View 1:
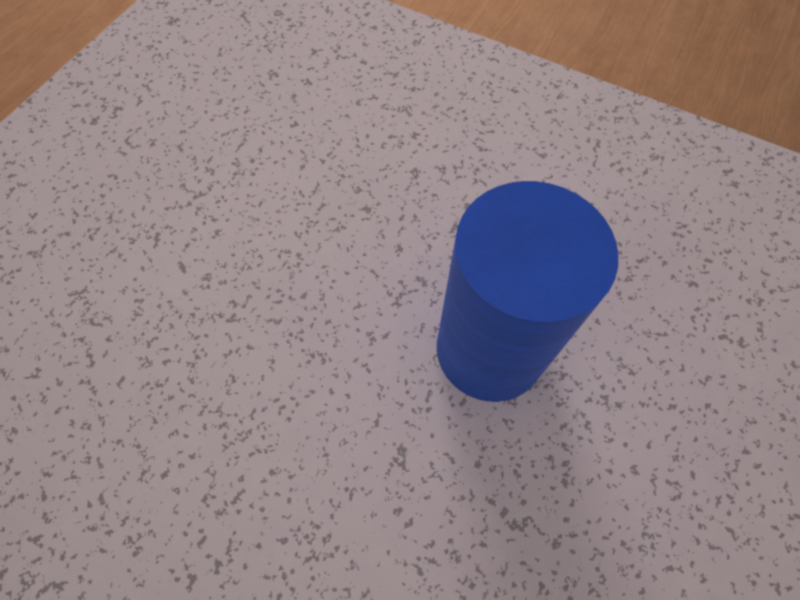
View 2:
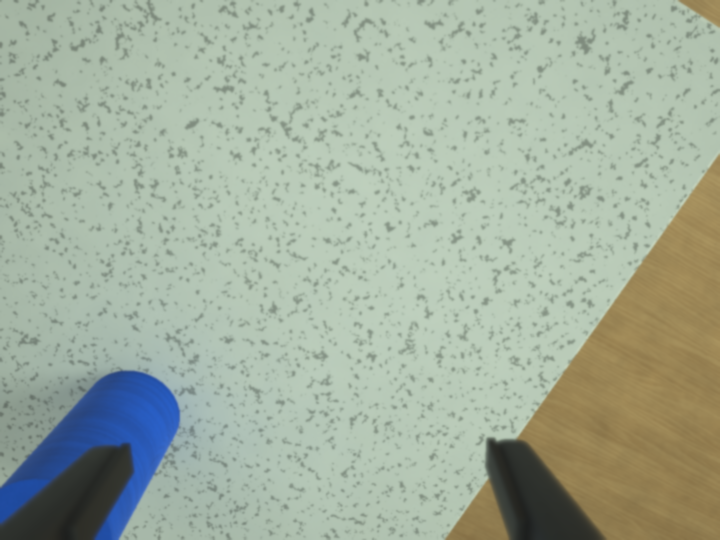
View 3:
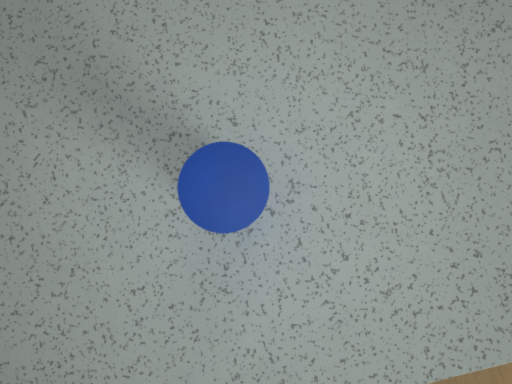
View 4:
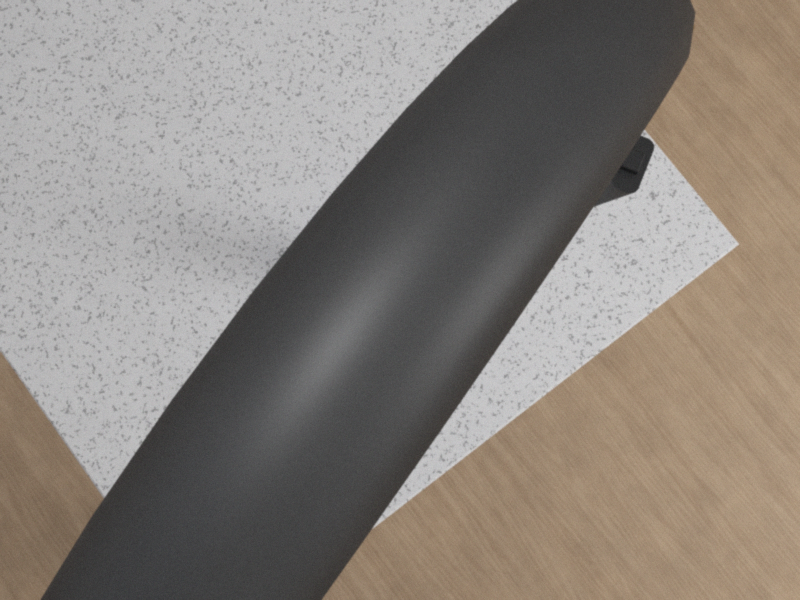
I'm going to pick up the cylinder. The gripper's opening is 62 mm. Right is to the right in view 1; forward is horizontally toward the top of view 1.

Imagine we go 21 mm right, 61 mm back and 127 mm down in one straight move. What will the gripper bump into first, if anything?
Nothing
